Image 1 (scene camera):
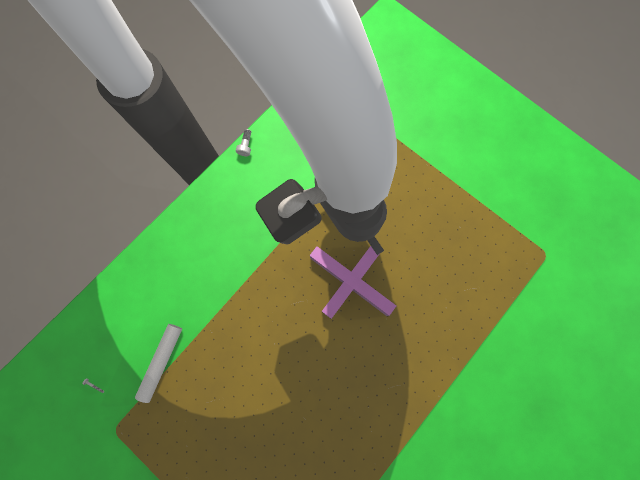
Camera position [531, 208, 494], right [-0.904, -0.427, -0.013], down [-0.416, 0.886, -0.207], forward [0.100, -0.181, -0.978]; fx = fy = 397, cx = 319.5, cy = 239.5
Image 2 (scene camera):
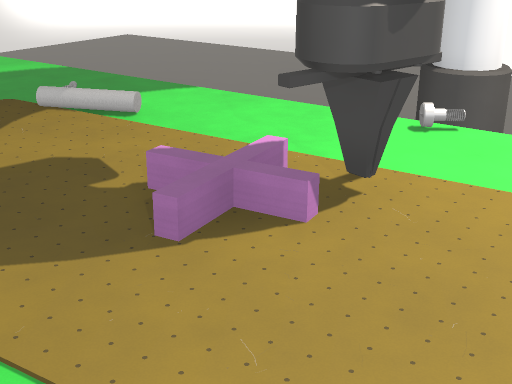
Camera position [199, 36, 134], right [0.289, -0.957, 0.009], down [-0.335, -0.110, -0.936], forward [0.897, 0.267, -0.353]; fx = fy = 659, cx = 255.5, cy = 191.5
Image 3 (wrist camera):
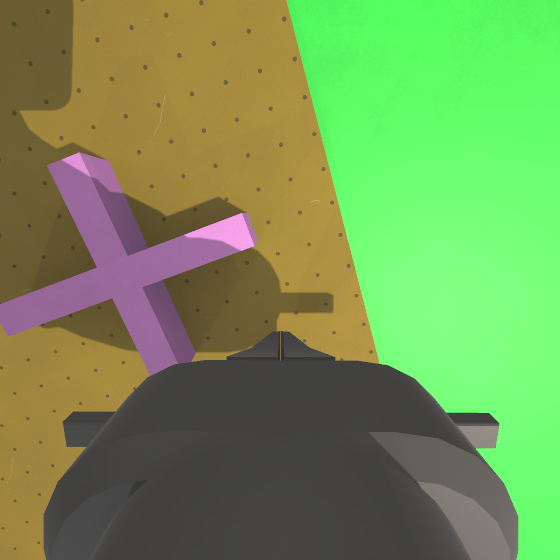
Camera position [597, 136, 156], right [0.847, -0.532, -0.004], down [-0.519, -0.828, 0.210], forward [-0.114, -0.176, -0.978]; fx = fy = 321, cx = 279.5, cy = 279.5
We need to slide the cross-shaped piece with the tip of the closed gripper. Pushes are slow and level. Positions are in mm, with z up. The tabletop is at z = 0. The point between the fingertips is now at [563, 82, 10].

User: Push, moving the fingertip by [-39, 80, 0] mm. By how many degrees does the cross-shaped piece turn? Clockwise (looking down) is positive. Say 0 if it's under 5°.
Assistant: -16

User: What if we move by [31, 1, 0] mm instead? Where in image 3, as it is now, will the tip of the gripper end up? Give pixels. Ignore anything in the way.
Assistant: [335, 310]

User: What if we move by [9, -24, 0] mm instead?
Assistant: [321, 374]
